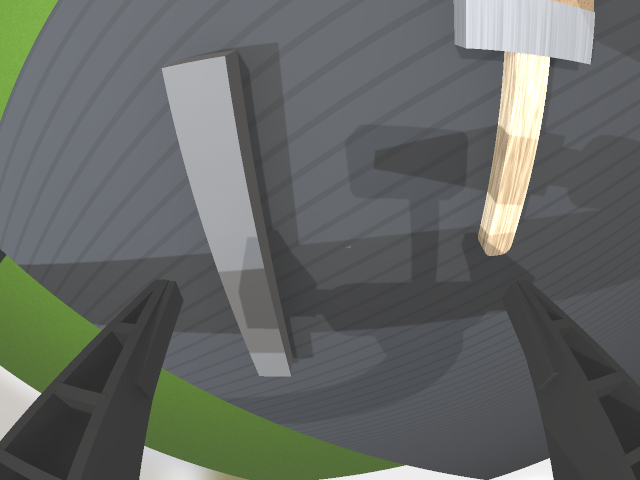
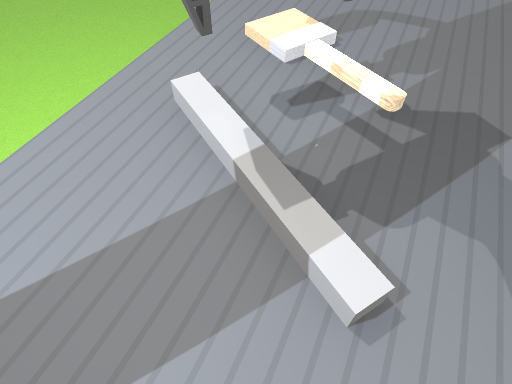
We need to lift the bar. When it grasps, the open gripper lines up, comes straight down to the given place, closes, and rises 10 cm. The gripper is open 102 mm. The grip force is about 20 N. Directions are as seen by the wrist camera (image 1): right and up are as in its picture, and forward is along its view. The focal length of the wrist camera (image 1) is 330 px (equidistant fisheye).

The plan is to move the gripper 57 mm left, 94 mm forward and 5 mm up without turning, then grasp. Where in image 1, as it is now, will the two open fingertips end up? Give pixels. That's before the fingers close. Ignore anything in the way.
(158, 256) and (325, 259)

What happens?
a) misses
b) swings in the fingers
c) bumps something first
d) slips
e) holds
e

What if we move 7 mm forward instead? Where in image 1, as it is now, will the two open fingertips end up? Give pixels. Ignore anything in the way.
(187, 287) and (494, 287)

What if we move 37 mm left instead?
(88, 284) and (398, 295)

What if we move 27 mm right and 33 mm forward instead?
(280, 279) and (517, 276)

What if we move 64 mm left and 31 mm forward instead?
(87, 273) and (309, 282)
